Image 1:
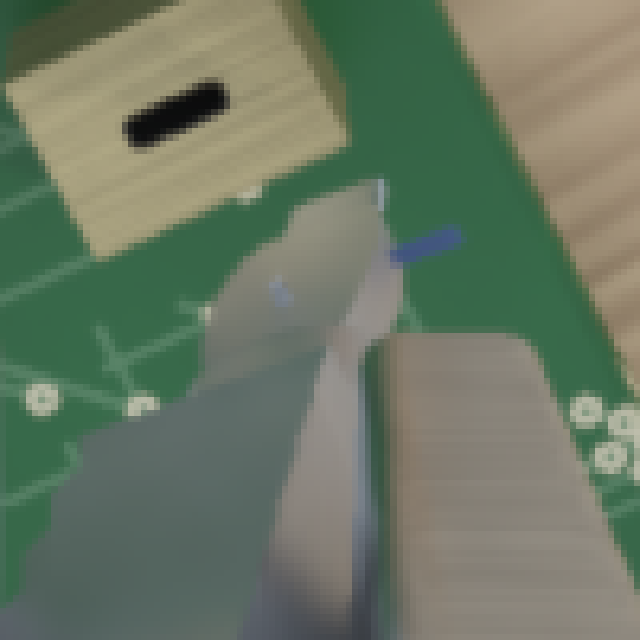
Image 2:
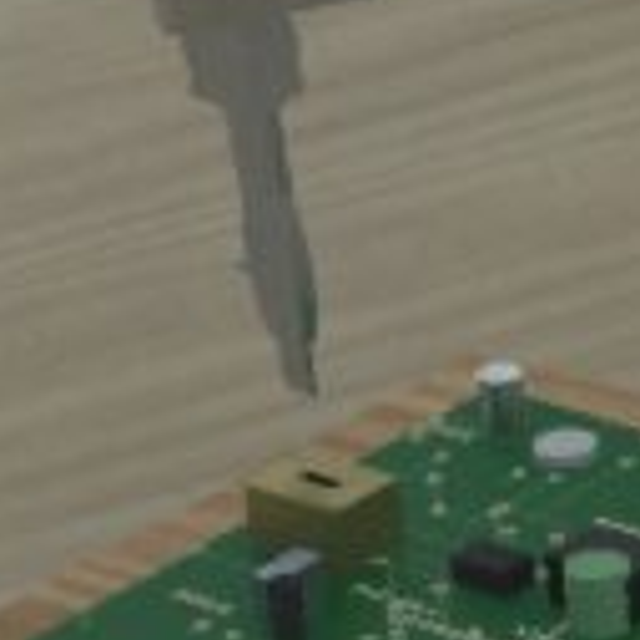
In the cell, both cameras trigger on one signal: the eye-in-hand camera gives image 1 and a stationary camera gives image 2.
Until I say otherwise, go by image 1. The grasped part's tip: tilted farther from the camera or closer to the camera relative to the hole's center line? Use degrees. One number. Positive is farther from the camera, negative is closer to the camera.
6.0

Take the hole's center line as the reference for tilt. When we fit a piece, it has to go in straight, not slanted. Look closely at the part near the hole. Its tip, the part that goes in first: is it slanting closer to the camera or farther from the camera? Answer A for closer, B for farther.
B

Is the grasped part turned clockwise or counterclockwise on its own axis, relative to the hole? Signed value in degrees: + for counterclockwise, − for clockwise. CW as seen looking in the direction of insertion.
-3.2

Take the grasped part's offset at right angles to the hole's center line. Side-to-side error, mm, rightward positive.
6.6 mm

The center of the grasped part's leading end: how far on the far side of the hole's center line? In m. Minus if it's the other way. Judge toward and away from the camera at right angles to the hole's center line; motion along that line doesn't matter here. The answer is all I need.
0.0015

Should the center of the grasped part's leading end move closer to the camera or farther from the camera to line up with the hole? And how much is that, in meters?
0.0015 m closer

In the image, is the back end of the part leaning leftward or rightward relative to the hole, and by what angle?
Leftward, 6.9°

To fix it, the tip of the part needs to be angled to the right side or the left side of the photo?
It needs to be angled to the left side.
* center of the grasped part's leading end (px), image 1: (340, 201)
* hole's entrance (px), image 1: (176, 115)
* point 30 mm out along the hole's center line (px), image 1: (167, 419)
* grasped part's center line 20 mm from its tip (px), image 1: (289, 355)
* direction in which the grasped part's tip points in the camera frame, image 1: [0.12, -0.18, 0.98]
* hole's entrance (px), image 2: (320, 480)
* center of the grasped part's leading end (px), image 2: (301, 389)
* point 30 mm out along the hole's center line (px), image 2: (289, 191)
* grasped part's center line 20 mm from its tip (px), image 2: (270, 213)
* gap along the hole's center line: 0.0066 m
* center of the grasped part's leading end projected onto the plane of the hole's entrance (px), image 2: (308, 451)
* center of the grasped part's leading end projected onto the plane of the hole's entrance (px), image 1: (335, 143)
